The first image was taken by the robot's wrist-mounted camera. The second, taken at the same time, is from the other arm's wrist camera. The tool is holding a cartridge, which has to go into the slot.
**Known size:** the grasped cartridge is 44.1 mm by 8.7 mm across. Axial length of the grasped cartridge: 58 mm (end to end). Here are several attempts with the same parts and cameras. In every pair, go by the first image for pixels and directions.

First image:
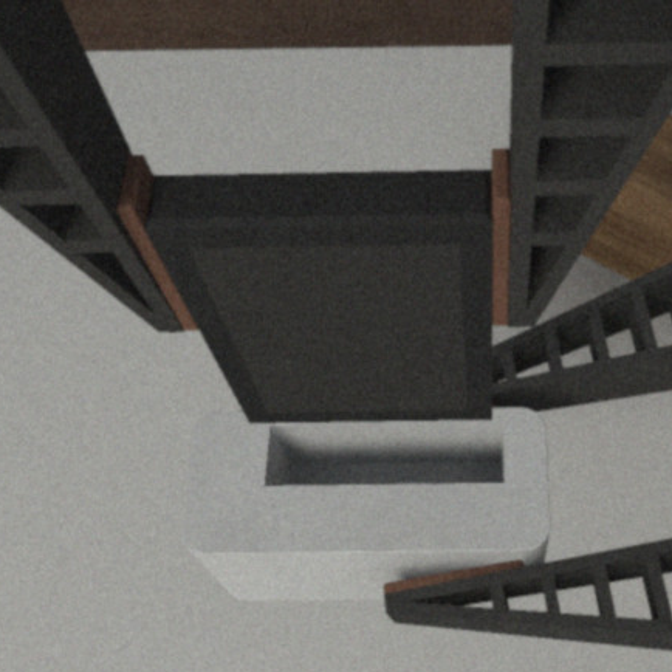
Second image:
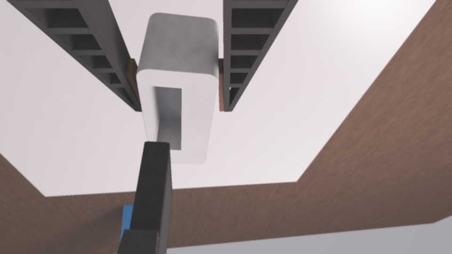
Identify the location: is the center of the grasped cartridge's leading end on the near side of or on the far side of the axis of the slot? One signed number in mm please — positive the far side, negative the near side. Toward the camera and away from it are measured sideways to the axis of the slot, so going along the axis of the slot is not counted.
0.0

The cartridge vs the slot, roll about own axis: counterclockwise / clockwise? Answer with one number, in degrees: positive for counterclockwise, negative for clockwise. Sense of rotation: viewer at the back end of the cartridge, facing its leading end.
0

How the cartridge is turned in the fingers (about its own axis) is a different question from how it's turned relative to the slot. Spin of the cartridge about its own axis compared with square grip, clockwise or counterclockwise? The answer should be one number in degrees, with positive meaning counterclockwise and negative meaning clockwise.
0
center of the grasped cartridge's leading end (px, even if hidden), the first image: (372, 402)
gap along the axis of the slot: 23.3 mm

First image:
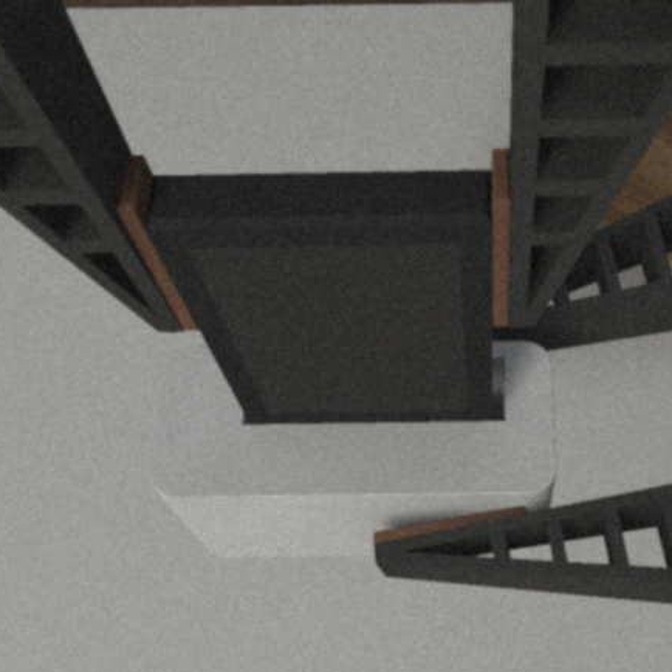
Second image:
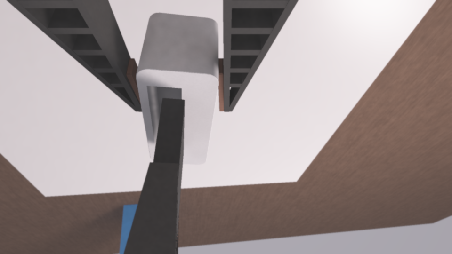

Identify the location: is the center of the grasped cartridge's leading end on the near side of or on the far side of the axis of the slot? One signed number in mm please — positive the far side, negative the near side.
-3.8

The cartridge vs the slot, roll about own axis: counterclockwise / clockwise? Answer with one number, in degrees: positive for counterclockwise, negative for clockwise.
0

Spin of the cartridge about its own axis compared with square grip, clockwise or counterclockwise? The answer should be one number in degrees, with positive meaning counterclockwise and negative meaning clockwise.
0
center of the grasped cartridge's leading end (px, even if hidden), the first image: (372, 402)
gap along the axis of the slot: 2.7 mm

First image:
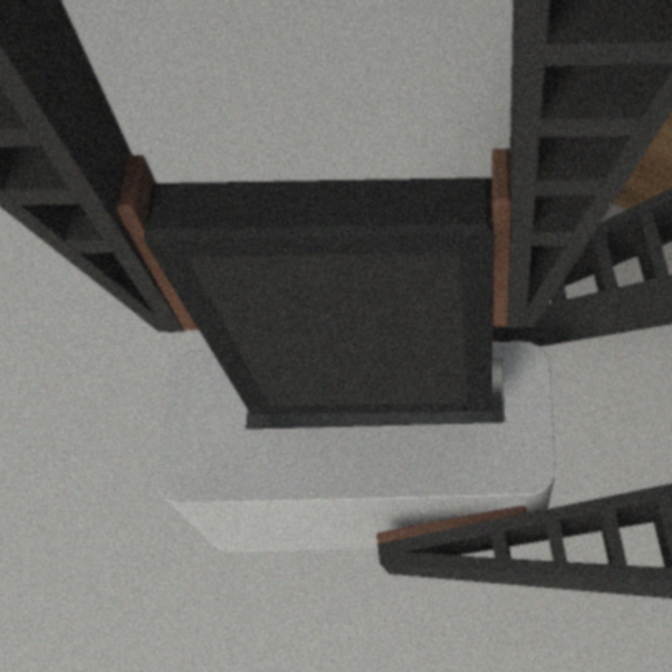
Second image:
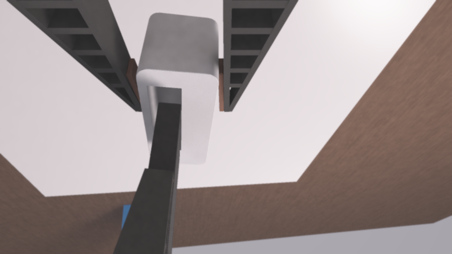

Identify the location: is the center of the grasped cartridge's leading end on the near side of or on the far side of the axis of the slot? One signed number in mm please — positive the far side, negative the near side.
-2.3

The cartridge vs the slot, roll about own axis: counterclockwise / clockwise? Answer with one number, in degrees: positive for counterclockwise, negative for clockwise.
-1

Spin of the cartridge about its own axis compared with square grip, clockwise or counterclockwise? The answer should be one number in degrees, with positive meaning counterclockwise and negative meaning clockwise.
0
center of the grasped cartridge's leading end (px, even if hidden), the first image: (372, 393)
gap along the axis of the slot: 5.1 mm

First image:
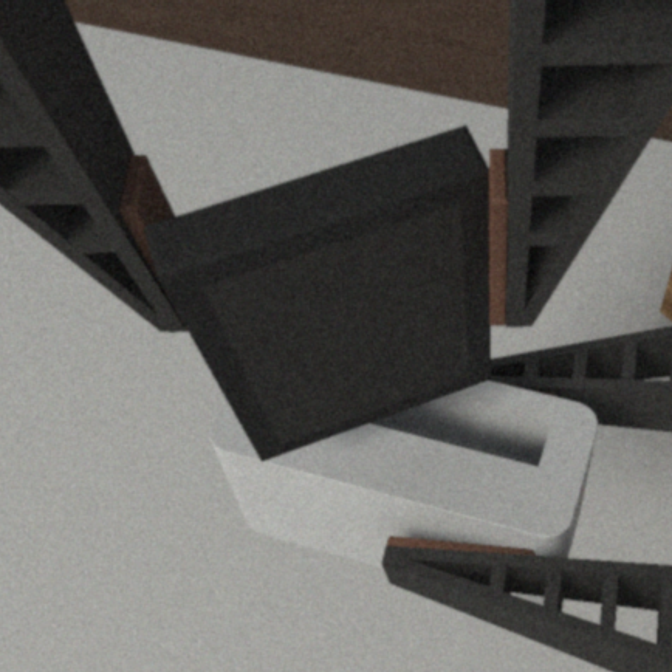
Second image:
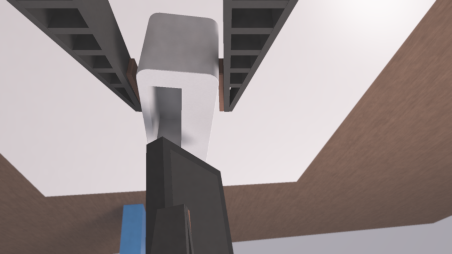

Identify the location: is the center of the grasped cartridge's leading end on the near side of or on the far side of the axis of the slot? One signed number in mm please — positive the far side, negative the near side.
-6.7

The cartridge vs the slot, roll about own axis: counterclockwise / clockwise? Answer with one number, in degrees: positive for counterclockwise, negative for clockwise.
+38

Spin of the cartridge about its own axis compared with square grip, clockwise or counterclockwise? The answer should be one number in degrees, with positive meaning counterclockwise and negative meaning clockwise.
+21
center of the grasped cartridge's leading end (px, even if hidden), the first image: (371, 402)
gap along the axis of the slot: 13.8 mm

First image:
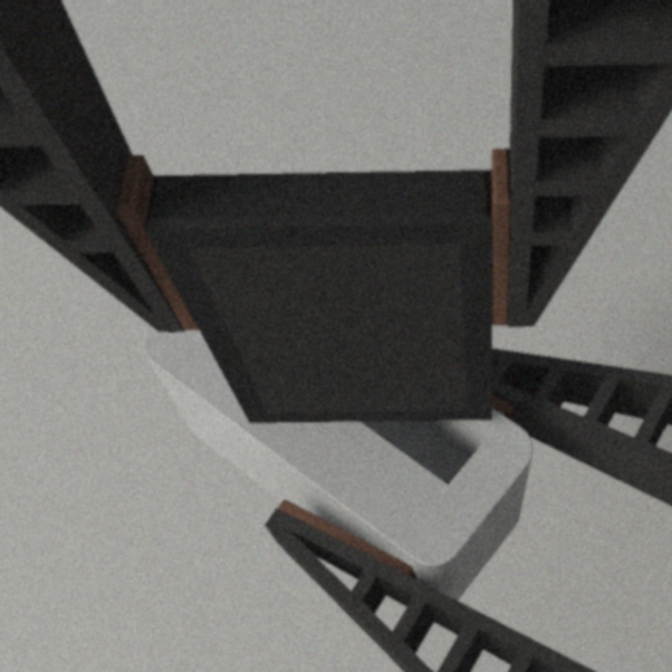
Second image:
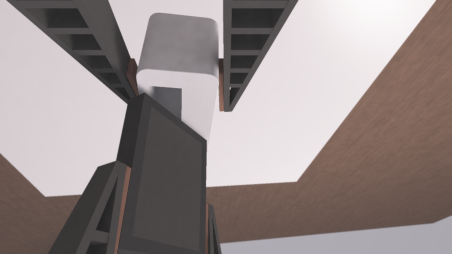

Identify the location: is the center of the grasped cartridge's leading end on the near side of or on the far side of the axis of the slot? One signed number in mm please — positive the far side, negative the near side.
-4.6

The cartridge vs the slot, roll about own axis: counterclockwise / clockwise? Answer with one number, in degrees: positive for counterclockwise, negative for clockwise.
+37

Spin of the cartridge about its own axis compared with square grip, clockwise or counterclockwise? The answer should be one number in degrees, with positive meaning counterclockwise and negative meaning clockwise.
0
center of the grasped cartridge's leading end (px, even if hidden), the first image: (372, 402)
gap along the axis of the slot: 1.0 mm

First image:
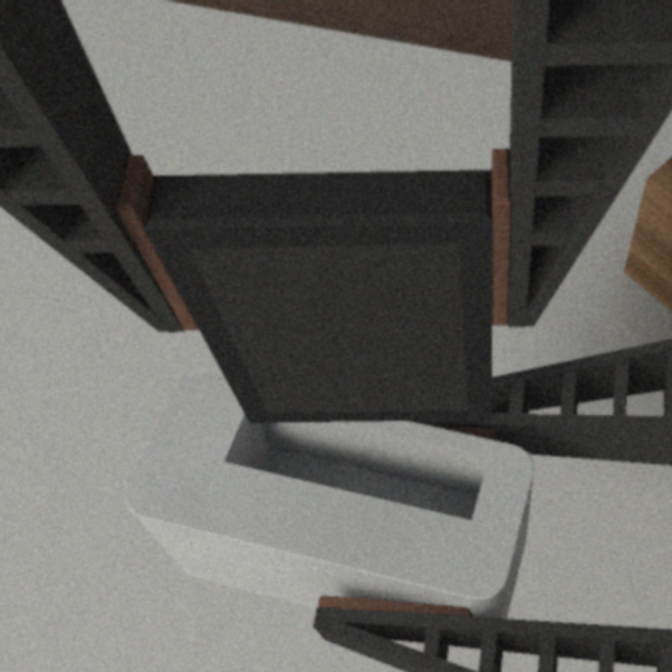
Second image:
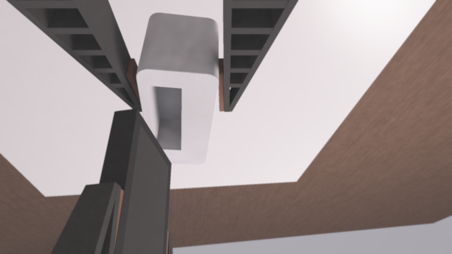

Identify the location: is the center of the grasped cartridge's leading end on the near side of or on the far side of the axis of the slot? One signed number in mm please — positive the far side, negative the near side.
+5.0

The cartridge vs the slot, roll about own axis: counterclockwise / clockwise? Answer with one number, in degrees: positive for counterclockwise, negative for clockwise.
+15

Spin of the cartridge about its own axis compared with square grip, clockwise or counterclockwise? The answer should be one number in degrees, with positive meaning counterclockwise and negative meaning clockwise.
0
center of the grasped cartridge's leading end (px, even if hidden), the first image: (372, 402)
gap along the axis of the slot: 10.8 mm
